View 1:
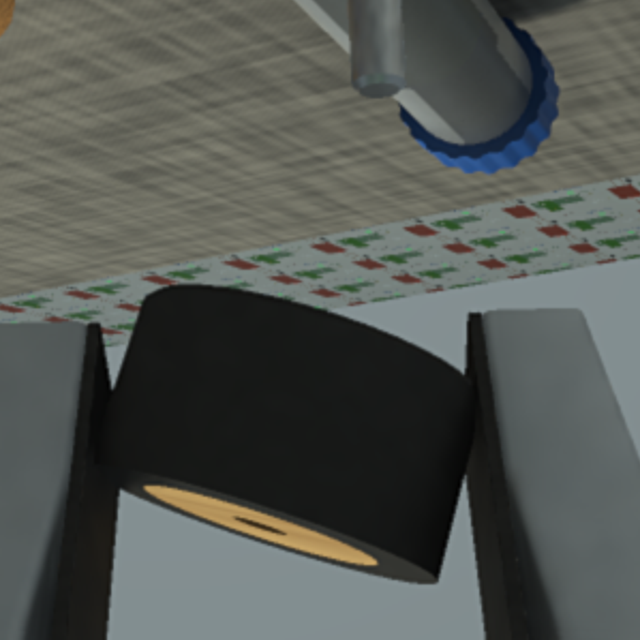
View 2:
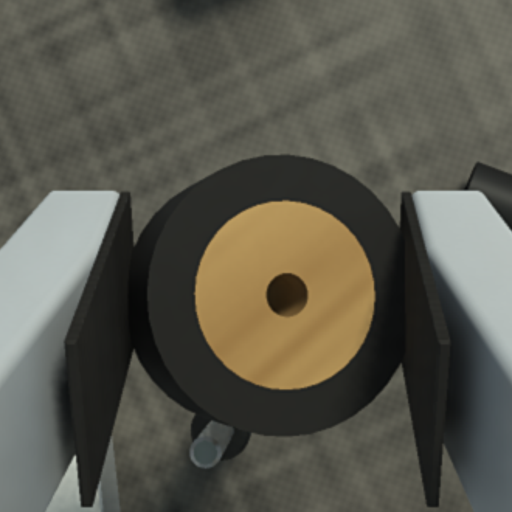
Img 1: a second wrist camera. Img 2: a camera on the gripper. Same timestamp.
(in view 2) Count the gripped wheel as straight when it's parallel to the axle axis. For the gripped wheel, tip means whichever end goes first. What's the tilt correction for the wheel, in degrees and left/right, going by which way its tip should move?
18° right

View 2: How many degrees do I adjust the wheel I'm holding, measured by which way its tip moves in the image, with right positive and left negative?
18°

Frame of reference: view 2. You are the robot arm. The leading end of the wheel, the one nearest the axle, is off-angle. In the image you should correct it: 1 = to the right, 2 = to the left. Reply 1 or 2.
1

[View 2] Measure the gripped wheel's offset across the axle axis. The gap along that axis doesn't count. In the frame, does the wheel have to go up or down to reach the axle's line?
It has to go down in the frame.

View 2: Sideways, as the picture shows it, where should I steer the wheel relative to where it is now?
Further left

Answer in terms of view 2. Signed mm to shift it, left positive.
6.1 mm

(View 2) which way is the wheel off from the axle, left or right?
right
